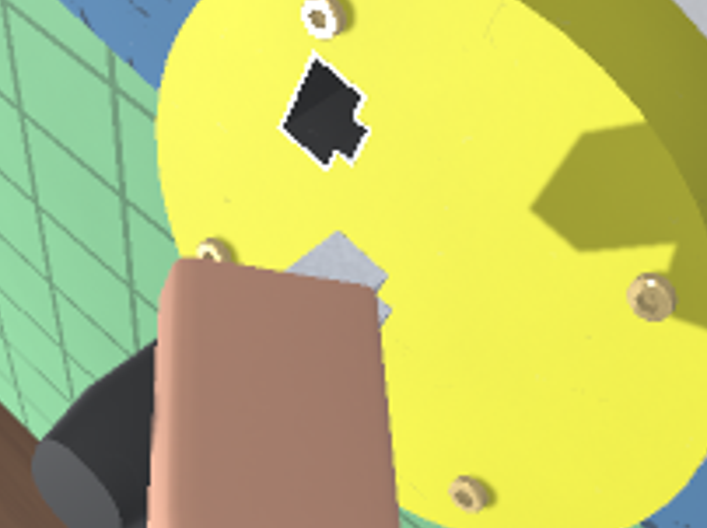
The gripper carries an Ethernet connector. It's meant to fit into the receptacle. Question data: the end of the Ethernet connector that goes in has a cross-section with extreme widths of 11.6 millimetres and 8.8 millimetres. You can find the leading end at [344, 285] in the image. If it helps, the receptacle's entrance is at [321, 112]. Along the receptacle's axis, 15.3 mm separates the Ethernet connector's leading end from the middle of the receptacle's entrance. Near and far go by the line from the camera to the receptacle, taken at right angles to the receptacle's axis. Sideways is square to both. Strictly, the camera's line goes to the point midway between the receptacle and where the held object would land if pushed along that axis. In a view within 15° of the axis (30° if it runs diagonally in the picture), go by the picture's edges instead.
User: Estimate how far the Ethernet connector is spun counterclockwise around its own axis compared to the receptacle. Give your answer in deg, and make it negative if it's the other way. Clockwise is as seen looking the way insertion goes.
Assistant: 0.0
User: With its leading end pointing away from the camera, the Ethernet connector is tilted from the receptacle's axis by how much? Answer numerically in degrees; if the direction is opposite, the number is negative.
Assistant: 0.0
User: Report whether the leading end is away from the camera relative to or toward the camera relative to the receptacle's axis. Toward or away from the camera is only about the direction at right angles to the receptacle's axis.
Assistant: toward
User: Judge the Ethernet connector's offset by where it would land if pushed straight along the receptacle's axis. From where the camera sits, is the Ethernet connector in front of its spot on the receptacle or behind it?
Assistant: in front
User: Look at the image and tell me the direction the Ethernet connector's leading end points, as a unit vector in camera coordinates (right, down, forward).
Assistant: [0.66, -0.37, 0.65]
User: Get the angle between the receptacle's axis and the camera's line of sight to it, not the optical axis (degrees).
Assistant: 47.7 degrees
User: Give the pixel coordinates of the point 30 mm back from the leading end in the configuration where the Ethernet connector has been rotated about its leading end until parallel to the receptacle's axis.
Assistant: [126, 457]
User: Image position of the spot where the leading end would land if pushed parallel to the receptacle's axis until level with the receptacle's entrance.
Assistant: [431, 212]
